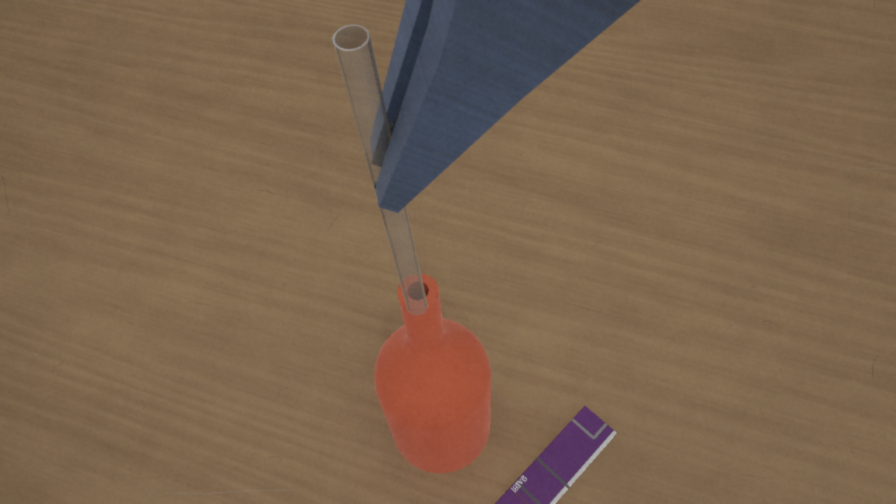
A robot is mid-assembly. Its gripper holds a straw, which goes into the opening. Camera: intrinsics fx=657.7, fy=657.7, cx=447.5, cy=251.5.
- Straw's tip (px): (417, 306)
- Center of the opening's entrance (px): (418, 290)
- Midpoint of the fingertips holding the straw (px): (380, 177)
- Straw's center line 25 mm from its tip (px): (407, 266)
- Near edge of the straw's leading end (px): (418, 315)
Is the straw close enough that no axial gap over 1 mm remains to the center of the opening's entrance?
No
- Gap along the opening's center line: 8.7 mm
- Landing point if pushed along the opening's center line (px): (419, 319)
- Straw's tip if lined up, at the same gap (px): (415, 277)
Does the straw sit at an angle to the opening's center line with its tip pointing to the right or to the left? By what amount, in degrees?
1 degree right
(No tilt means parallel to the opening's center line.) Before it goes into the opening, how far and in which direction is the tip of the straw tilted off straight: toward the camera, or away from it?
3° away from the camera
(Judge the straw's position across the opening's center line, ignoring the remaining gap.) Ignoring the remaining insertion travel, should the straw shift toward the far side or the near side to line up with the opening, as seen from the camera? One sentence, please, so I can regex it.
It should shift toward the far side.
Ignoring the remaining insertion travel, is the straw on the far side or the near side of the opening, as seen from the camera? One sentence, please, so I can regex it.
It is on the near side.
